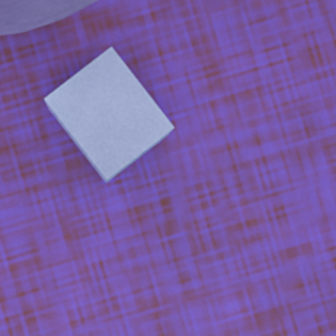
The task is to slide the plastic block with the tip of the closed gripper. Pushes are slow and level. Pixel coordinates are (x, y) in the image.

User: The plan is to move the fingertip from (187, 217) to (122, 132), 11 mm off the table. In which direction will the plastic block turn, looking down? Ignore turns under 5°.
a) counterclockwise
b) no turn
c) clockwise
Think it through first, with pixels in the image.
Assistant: In the image, it goes mostly up.
The center of mass is at (108, 117).
The push's line passes through the center of mass.
Pushing up, through the center of mass, slides it with almost no turn.
Answer: b
